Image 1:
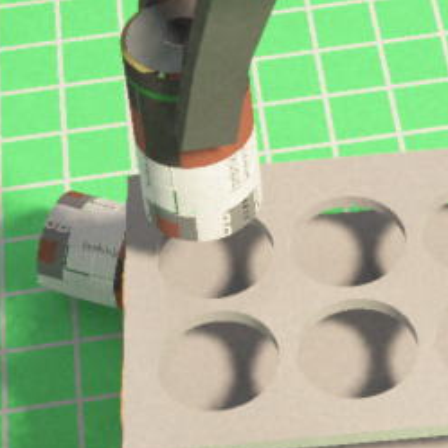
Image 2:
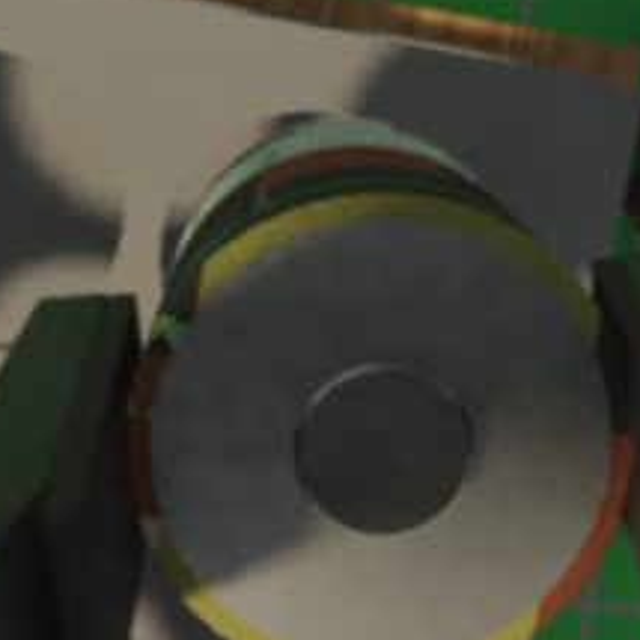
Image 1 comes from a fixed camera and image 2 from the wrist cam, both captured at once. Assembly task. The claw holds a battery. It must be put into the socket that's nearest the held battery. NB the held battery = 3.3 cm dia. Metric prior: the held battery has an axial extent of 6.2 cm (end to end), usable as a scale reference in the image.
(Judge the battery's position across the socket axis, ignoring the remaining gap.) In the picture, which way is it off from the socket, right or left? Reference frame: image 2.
right

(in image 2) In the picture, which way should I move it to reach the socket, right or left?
left

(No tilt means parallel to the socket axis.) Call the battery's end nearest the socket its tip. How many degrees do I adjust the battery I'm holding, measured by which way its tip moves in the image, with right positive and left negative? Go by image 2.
2°

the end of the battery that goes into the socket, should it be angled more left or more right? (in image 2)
right

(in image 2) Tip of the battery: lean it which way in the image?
Right

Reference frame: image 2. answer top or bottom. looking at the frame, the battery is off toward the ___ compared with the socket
top
